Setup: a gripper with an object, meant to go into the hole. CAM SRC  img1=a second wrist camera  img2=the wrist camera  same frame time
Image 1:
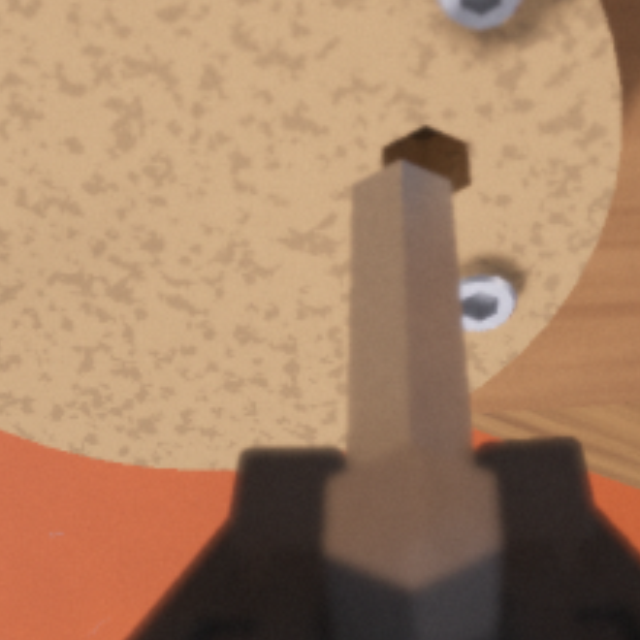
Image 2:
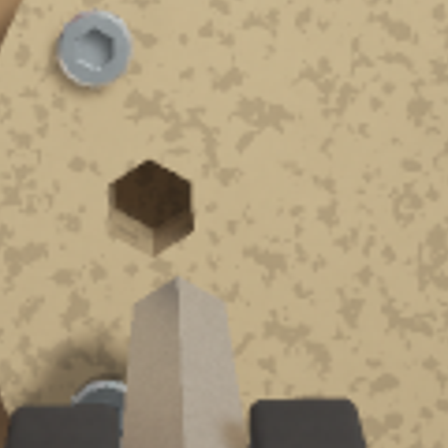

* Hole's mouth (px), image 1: (426, 166)
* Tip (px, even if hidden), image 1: (402, 201)
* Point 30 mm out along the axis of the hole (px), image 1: (443, 441)
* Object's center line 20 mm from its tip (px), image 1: (408, 404)
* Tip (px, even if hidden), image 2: (179, 328)
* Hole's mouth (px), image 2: (150, 208)
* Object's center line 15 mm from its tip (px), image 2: (182, 406)
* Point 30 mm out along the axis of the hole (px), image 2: (145, 321)
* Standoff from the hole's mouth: 12.4 mm
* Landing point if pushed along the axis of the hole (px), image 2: (177, 280)
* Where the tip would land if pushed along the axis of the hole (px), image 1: (398, 105)
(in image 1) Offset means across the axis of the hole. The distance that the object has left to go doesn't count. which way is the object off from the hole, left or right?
left
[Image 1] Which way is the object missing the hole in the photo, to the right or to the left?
It's missing it to the left.
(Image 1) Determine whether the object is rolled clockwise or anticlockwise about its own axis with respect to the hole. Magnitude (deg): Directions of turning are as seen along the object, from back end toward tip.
0°
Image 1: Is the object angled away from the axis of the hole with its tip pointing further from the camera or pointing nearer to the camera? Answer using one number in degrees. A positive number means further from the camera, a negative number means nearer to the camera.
0
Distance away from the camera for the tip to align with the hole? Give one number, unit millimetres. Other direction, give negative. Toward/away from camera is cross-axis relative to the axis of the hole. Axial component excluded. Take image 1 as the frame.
6.1
